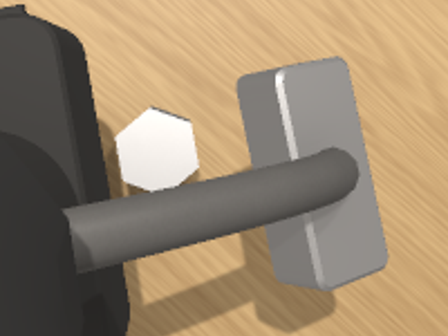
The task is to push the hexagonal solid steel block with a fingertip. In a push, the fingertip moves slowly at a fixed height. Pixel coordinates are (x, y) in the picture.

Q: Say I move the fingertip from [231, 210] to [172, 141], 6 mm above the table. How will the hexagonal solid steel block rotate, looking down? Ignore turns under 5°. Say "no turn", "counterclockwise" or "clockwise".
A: counterclockwise
